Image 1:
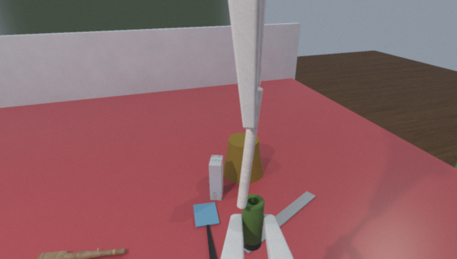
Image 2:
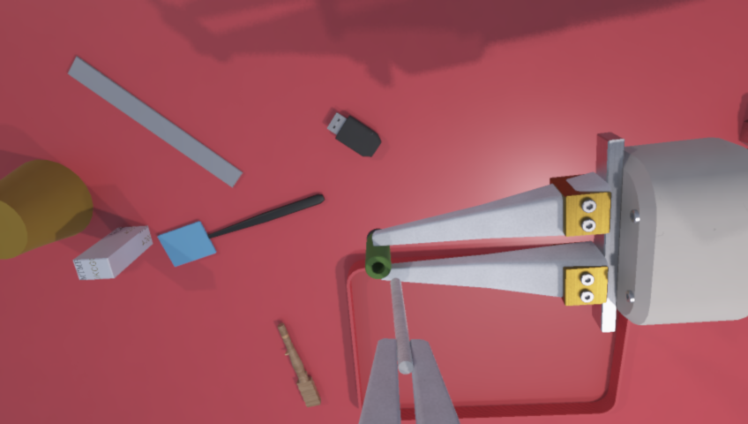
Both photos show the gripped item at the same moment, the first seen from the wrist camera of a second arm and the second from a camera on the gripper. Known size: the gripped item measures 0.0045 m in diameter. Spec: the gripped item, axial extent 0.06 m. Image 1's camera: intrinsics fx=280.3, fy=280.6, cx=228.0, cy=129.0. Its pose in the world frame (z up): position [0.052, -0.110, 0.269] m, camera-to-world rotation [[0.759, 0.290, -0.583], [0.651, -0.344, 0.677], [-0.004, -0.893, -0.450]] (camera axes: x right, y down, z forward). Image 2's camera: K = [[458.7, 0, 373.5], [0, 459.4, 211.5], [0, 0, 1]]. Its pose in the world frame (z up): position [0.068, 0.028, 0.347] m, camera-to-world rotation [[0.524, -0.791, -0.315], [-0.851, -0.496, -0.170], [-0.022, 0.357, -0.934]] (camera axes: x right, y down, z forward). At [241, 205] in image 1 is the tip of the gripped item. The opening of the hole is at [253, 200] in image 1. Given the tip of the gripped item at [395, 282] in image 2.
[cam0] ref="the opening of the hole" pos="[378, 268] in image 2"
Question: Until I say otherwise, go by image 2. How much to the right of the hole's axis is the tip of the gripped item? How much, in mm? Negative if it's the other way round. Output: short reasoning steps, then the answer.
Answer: Tip at [395, 282], hole at [378, 268]
Gap along the axis ≈ 3.0 mm
Pushed straight in, it lands at [395, 279]
Its miss has a component of 16.7 px to the right
Scale that way ≈ 2.34 px/mm
Offset = 16.7 / 2.34 = 7.1 mm
=> 7.1

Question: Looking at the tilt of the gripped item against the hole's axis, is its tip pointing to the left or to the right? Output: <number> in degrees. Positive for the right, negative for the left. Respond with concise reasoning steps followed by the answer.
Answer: Tip at [395, 282]
50 mm back along its center line: [403, 349]
If it were straight, that would be at [401, 360]
The difference has a component of 2.0 px to the right
At about 3.12 px/mm, that's 2.0 / 3.12 = 0.6 mm
Its back end leans asin(0.6 / 50) = 1° that way, so its tip points to the left
=> -1

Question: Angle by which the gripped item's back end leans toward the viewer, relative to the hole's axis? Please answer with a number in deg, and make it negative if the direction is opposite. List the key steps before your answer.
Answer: If it were straight, the gripped item would be seen about 29° from end-on
It's seen about 25° from end-on
Its back end leans 29 - 25 = 4° toward the viewer, so its tip points away from the viewer
=> 4

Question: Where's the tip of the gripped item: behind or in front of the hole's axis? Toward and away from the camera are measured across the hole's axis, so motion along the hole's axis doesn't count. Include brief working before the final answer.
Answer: Image 2: tip at [395, 282], hole at [378, 268]
Image 1: tip at [241, 205], hole at [253, 200]
Let g be the gap along the axis, d the offset away from image 2's camera, and s the offset to the right in image 2
s ≈ 7.1 mm
In image 2 it looks 6.2 mm out along the axis: 0.46 g + 0.89 d - 0.03 s = 6.2
In image 1 it looks -2.6 mm out along the axis: 0.74 g - 0.01 d - 0.67 s = -2.6
Solving: g = 3.0 mm, d = 5.7 mm
=> behind
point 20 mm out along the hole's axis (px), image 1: [255, 168]
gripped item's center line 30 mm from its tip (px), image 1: [248, 153]
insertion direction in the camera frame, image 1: [0.00, 0.88, 0.47]
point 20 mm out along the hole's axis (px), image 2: [378, 292]
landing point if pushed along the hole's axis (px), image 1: [241, 210]

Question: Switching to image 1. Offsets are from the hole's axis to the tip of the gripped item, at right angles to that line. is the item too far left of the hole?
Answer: yes

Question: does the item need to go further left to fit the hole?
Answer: no
